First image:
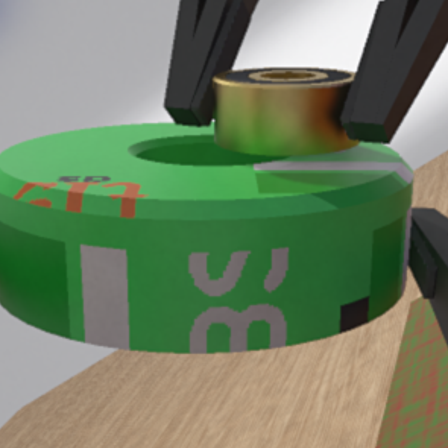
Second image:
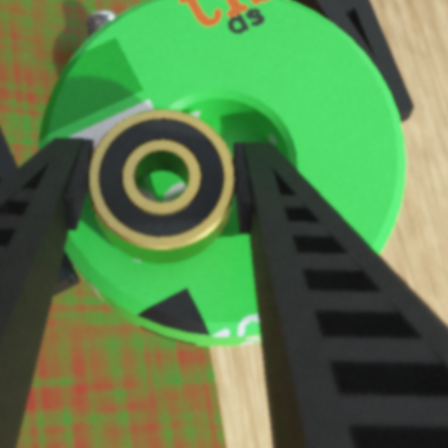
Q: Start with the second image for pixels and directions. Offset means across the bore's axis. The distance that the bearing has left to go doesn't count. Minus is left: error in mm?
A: -8.0 mm
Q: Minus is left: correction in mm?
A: 8.0 mm
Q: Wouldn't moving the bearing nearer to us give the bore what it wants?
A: No
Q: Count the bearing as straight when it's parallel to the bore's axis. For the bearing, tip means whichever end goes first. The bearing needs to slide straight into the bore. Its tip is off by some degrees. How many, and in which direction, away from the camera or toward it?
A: 2.3 degrees, toward the camera.
